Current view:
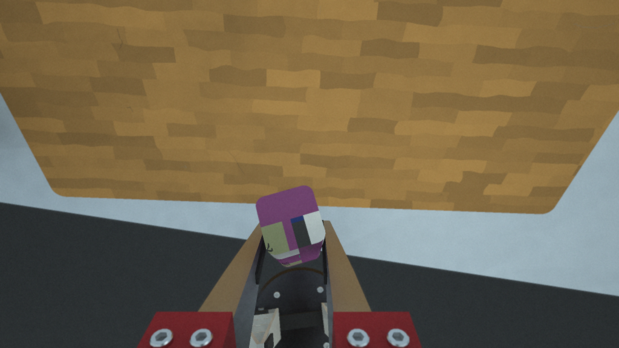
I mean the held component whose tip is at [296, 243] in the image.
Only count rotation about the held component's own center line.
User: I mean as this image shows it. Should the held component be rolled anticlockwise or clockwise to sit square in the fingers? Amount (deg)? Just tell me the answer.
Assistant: clockwise, 16.4°
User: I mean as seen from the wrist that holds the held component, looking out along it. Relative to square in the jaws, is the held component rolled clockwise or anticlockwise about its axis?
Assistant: anticlockwise
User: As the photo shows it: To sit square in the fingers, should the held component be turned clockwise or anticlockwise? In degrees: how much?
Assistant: clockwise, 16.4°
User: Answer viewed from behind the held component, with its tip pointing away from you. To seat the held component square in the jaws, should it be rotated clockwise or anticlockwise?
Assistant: clockwise
